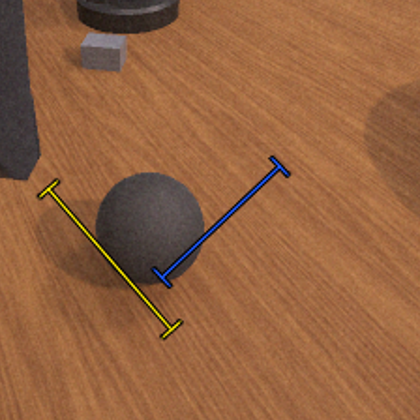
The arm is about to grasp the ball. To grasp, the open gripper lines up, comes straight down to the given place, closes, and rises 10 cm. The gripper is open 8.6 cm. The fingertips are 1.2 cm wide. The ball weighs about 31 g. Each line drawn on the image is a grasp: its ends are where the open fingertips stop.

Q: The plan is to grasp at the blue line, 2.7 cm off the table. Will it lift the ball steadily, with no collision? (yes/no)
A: no
